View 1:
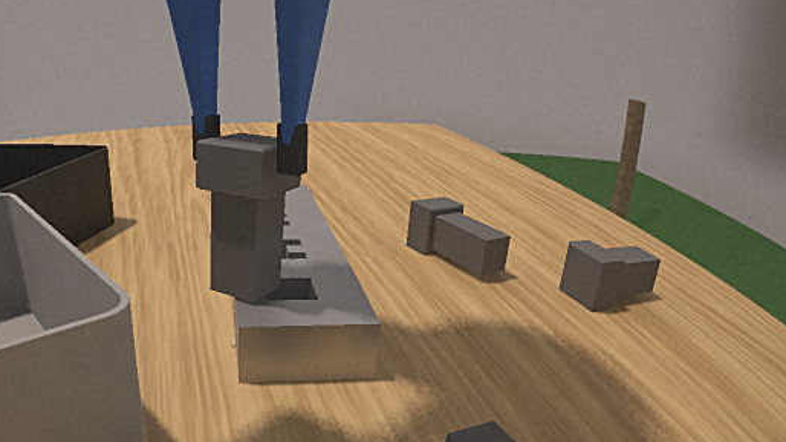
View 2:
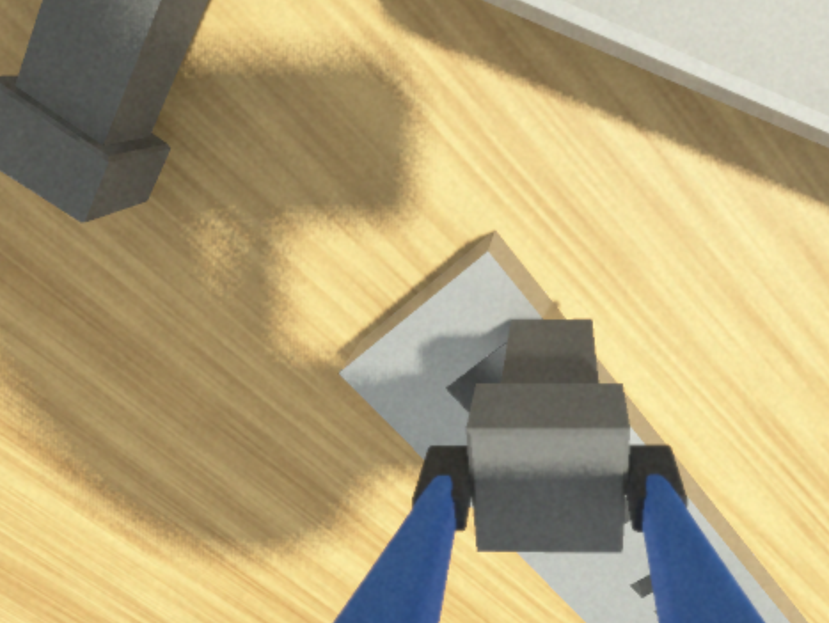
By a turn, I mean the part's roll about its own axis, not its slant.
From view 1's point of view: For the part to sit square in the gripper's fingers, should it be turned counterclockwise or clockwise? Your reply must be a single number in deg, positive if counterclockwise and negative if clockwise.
0.0
